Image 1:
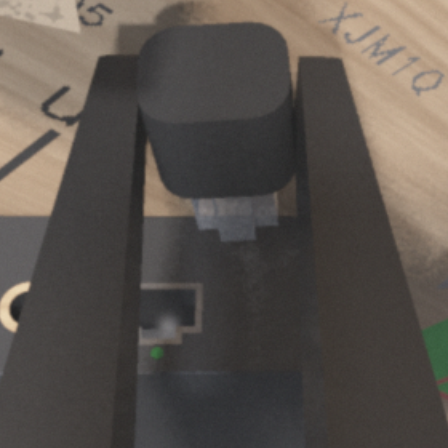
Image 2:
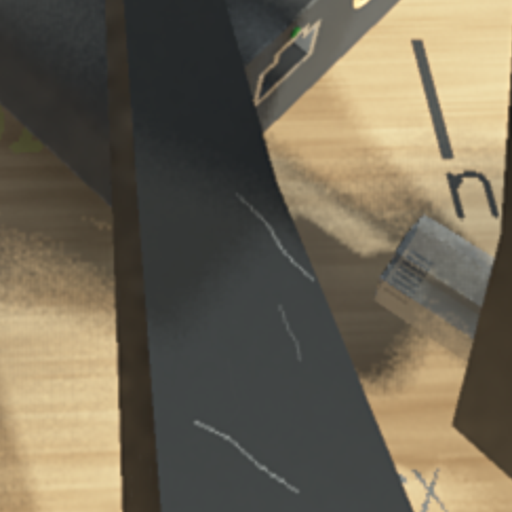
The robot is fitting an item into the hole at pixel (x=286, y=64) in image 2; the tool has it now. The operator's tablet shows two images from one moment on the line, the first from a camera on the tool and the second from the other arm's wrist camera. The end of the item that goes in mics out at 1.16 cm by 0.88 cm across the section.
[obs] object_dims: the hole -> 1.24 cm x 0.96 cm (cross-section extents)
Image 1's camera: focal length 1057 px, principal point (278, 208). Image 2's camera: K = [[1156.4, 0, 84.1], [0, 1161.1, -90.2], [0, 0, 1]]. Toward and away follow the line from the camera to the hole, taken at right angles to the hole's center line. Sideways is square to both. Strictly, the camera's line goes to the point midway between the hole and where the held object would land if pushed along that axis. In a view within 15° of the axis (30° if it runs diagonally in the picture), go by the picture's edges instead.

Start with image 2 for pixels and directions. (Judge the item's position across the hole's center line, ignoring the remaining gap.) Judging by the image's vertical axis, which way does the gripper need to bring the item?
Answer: Up

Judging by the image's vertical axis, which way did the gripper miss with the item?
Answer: Down

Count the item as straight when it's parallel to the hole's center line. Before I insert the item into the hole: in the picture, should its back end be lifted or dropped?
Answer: Dropped

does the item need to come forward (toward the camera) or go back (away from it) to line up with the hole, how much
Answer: back, 6 mm

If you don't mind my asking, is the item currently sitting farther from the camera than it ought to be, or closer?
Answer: closer
